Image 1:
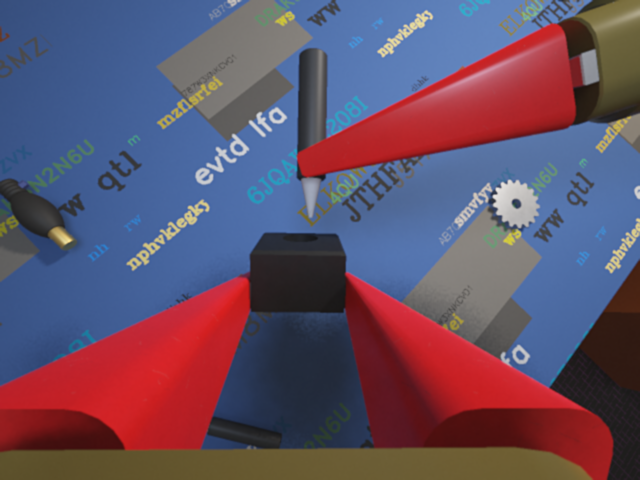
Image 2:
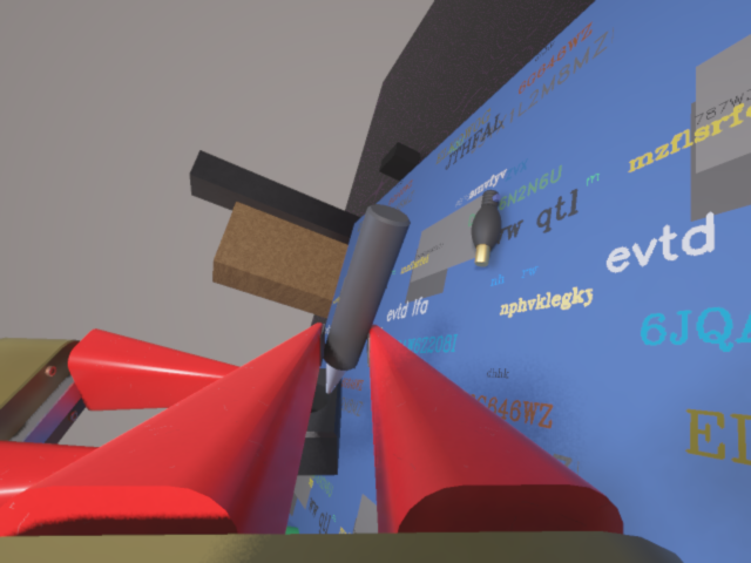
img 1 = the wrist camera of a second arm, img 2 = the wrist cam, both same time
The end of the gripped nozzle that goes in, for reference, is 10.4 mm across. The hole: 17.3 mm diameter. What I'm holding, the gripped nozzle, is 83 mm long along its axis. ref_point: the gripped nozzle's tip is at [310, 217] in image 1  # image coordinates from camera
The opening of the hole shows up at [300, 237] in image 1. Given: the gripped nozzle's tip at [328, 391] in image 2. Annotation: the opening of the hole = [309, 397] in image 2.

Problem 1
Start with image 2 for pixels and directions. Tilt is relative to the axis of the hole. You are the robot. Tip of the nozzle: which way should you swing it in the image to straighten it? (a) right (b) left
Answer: a
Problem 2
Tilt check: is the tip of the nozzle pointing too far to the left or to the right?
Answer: left
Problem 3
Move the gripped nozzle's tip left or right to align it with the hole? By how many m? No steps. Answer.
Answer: left, 0.008 m
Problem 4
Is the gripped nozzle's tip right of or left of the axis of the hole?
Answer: right
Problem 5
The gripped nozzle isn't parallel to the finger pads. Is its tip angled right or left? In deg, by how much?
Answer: left, 15°
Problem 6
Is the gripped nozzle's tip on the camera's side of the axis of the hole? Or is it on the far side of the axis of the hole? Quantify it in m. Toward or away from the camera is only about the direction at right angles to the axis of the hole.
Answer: camera's side, 0.006 m
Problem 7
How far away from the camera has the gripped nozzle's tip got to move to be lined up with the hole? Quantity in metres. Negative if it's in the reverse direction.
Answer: +0.006
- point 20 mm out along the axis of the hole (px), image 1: [300, 196]
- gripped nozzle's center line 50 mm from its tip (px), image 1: [312, 119]
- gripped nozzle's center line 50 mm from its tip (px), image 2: [361, 296]
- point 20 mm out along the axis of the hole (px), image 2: [307, 363]
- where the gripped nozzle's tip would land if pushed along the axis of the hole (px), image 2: [329, 406]
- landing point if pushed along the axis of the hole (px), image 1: [310, 234]
